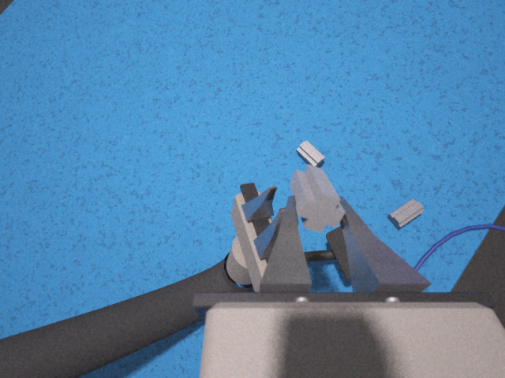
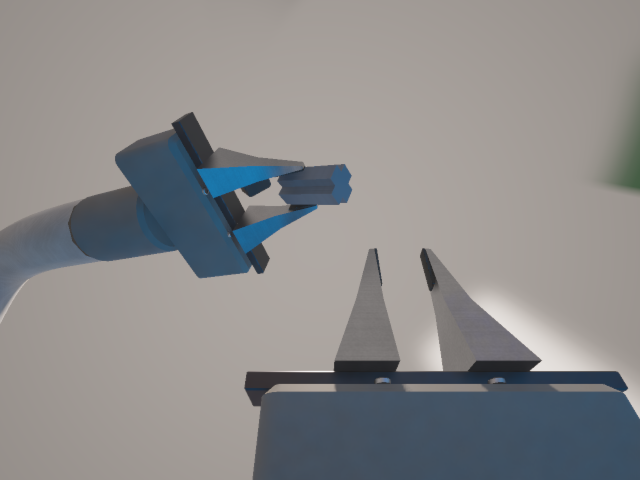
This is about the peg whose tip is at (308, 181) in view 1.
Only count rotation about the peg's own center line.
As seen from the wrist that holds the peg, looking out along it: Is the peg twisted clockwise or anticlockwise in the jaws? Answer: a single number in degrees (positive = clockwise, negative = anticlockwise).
19

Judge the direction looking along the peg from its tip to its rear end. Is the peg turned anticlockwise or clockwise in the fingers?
anticlockwise

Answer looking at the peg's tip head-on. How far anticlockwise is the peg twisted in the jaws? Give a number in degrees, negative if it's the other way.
19

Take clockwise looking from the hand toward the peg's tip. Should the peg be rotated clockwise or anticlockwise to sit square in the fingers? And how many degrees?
19 deg anticlockwise
